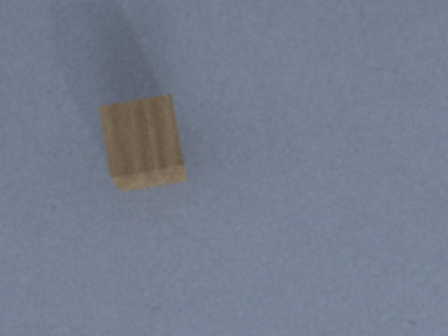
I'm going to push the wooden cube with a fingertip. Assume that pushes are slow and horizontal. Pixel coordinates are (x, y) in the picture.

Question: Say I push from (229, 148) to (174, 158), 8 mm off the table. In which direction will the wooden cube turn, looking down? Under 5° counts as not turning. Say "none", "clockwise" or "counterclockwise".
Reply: clockwise
